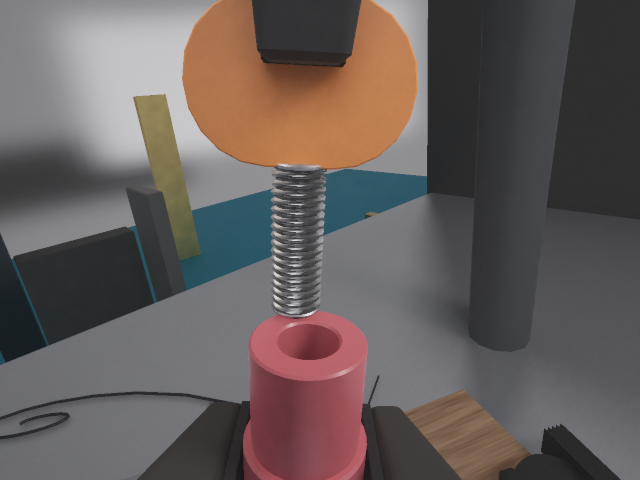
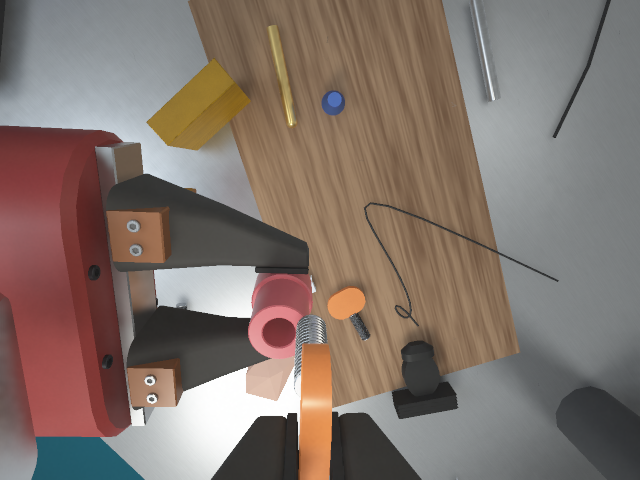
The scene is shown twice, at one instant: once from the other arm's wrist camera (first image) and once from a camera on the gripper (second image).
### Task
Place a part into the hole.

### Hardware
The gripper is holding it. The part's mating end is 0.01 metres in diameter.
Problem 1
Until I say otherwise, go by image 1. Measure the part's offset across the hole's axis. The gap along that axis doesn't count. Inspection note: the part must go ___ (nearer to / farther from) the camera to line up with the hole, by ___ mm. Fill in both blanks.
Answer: Nearer to, 10.5 mm

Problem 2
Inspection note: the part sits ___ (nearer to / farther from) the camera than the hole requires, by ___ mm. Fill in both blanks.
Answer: Farther from, 10.5 mm

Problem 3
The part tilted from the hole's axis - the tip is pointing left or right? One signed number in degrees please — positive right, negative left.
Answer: -0.4
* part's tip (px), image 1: (295, 306)
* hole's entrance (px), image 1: (308, 338)
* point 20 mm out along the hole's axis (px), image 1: (312, 229)
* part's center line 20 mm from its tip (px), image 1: (298, 209)
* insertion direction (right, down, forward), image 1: [-0.04, 0.94, 0.33]
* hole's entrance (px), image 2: (279, 333)
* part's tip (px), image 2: (311, 327)
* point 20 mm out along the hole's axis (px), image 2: (275, 372)
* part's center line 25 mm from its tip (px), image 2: (312, 377)
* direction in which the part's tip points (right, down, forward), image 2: [-0.03, -0.32, 0.95]
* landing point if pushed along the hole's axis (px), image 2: (311, 326)
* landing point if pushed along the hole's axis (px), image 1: (295, 308)

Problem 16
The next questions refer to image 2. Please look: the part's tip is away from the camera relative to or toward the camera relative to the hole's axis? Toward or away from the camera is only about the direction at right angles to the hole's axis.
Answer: toward
